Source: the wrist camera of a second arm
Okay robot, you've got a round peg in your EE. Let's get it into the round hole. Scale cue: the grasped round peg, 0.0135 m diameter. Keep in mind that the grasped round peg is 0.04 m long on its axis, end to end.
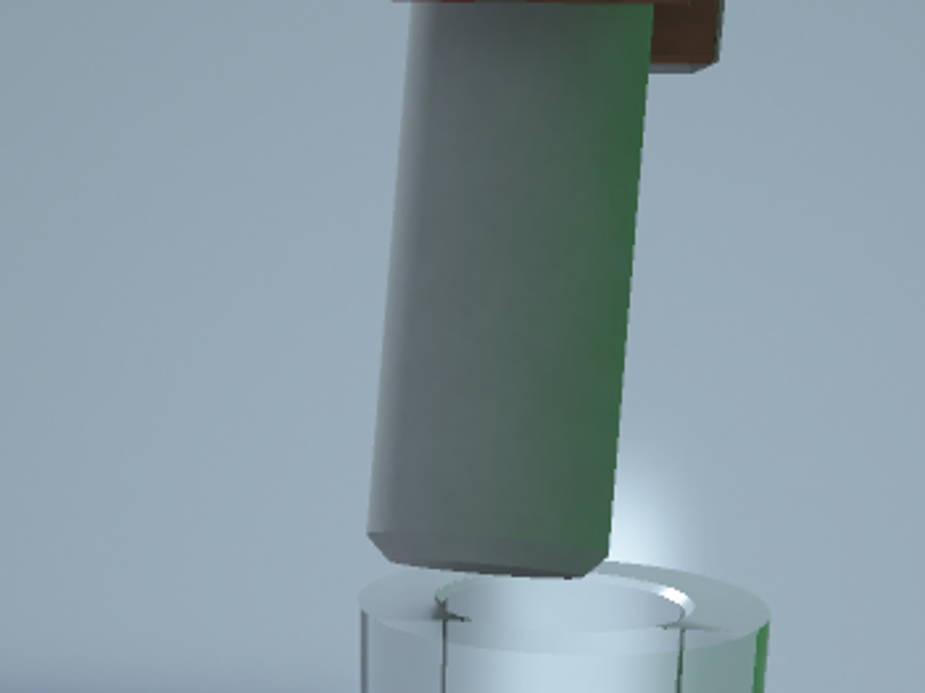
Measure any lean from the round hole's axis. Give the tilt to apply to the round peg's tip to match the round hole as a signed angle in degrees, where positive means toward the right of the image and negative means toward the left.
+3°
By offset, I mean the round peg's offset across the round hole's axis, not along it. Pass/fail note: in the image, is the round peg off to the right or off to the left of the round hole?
Off to the left
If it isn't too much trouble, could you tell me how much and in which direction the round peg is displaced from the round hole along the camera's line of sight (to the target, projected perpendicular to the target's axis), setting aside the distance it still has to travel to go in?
2.7 mm toward the camera
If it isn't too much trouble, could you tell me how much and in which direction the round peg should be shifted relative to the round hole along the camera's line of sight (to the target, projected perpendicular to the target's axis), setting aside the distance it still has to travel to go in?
2.7 mm away from the camera
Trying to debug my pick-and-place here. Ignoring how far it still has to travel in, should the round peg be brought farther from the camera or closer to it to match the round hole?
Farther
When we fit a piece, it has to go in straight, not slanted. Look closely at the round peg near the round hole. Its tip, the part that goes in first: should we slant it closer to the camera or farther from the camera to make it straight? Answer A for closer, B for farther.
B
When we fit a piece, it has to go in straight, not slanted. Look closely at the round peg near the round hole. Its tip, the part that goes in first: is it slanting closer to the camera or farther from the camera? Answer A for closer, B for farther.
A
